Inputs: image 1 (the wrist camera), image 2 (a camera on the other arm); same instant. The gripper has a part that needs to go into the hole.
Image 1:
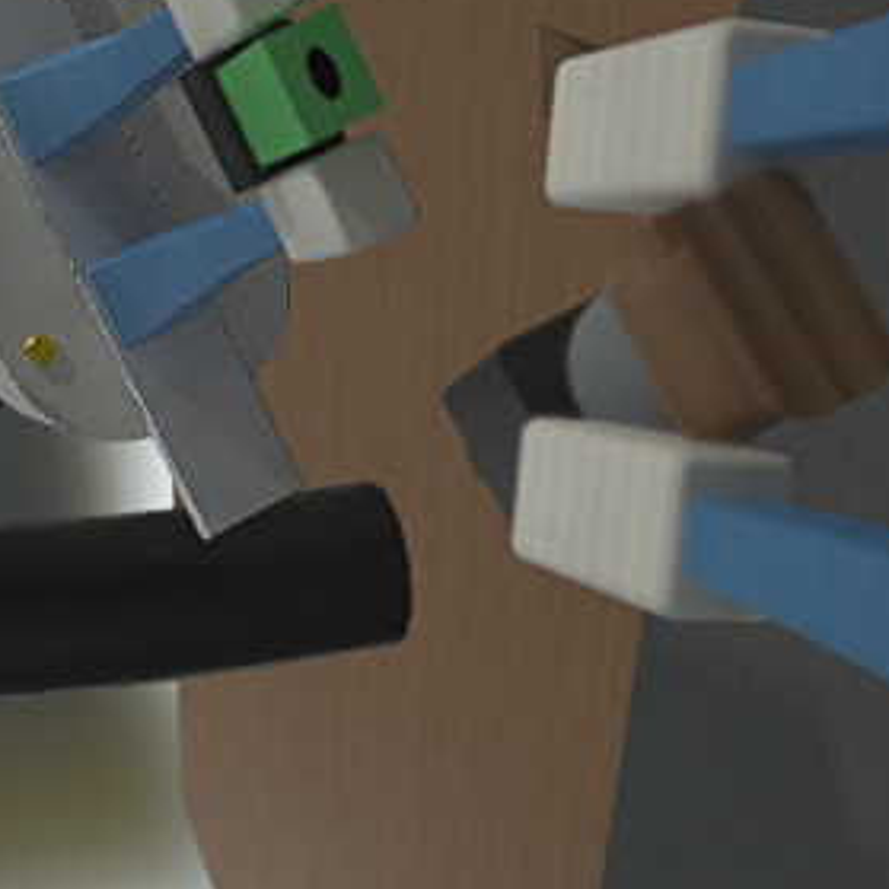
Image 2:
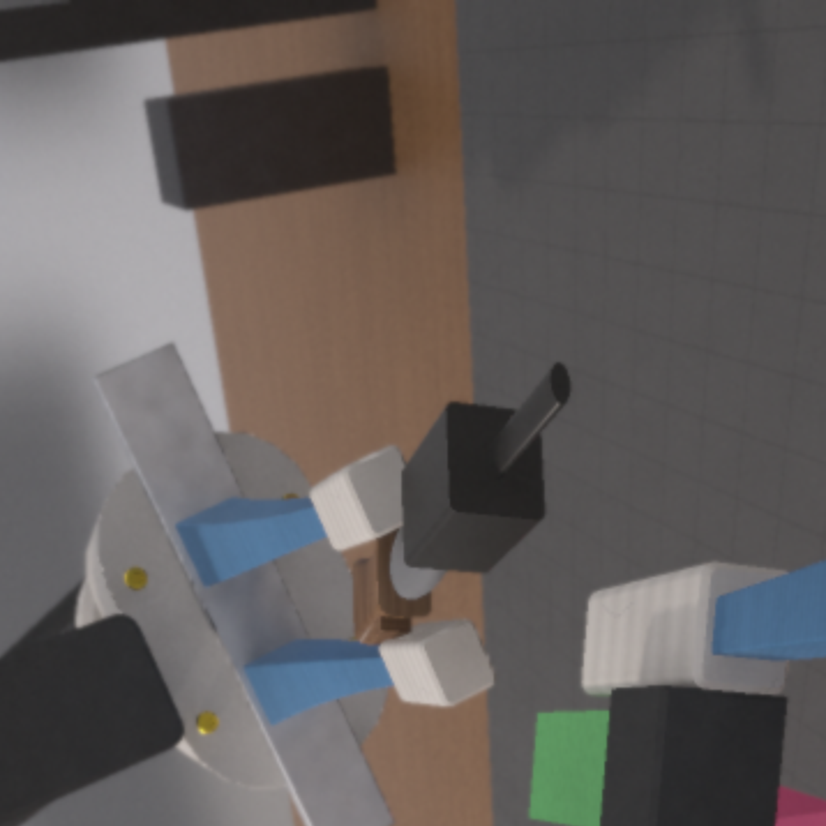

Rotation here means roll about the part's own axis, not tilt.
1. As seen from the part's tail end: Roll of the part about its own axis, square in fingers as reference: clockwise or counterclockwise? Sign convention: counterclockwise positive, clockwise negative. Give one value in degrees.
30

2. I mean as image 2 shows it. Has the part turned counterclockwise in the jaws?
No

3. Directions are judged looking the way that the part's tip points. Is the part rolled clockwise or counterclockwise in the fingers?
Counterclockwise

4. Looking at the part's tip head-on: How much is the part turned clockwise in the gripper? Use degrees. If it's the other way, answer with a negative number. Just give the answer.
30
